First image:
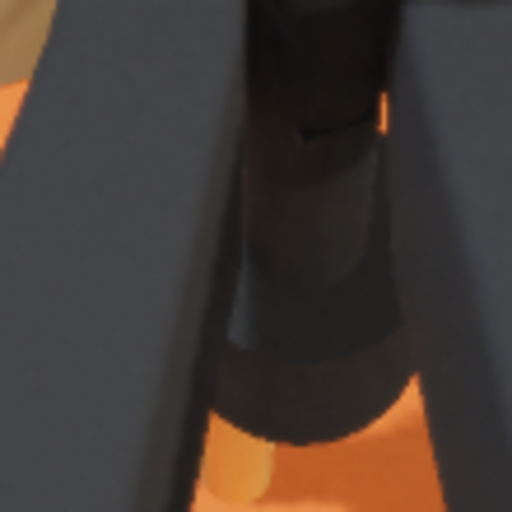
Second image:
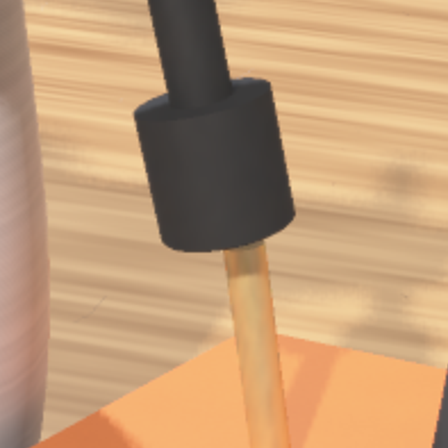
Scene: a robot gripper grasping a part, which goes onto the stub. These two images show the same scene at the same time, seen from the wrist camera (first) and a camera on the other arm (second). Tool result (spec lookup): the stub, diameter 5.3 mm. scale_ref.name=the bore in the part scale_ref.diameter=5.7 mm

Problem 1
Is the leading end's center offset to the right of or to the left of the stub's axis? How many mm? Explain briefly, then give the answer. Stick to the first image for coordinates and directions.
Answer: Leading end at (298, 323), stub at (250, 298)
Gap along the axis ≈ 3.7 mm
Pushed straight on, it lands at (296, 345)
Its miss has a component of 50.6 px to the right
Scale that way ≈ 15.05 px/mm
Offset = 50.6 / 15.05 = 3.4 mm
Answer: Right, 3.4 mm

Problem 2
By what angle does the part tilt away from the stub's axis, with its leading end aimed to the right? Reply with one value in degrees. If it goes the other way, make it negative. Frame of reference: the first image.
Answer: 1

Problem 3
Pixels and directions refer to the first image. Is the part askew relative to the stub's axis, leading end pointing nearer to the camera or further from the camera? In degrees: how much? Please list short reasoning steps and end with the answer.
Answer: If it were straight, the part would be seen about 23° from end-on
It's seen about 20° from end-on
Its tail end leans 23 - 20 = 3° nearer to the camera, so its leading end points further from the camera
Answer: Further, 3 degrees

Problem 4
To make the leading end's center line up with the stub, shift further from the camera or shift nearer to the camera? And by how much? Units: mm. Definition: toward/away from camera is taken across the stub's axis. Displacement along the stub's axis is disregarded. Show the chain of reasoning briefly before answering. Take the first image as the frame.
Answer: The first image: leading end at (298, 323), stub at (250, 298)
The second image: leading end at (228, 227), stub at (243, 243)
Let g be the gap along the axis, d the offset away from the first image's camera, and s the offset to the right in the first image
s ≈ 3.4 mm
In the first image it looks -1.3 mm out along the axis: 0.4 g + 0.92 d - 0.02 s = -1.3
In the second image it looks 2.1 mm out along the axis: 0.95 g + 0.11 d - 0.3 s = 2.1
Solving: g = 3.6 mm, d = -2.9 mm
Answer: Further, 2.9 mm

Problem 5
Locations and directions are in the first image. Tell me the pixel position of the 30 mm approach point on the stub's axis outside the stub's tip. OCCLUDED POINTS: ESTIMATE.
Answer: (266, 86)

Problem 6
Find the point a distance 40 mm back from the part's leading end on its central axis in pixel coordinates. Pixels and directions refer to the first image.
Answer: (315, 63)

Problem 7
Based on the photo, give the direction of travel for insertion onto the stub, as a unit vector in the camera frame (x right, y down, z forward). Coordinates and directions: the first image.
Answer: [-0.03, 0.59, 0.80]

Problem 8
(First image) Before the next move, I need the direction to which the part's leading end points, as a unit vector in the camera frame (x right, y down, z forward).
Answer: [0.00, 0.54, 0.84]

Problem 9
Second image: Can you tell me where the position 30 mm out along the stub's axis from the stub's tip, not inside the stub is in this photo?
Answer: (212, 2)

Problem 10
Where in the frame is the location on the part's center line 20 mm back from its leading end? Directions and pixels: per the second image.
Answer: (194, 67)

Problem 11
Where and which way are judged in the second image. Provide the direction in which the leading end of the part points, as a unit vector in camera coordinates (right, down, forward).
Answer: [0.23, 0.92, 0.32]

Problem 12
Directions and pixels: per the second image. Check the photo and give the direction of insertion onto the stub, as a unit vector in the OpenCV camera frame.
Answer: [0.17, 0.93, 0.33]

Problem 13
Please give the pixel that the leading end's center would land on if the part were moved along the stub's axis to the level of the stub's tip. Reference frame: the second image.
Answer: (232, 256)

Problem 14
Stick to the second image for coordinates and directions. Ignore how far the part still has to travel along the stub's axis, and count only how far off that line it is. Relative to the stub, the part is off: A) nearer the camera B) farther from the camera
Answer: A

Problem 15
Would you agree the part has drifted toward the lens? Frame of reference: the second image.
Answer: Yes

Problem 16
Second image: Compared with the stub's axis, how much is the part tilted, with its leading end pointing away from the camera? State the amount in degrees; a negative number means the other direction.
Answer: 0
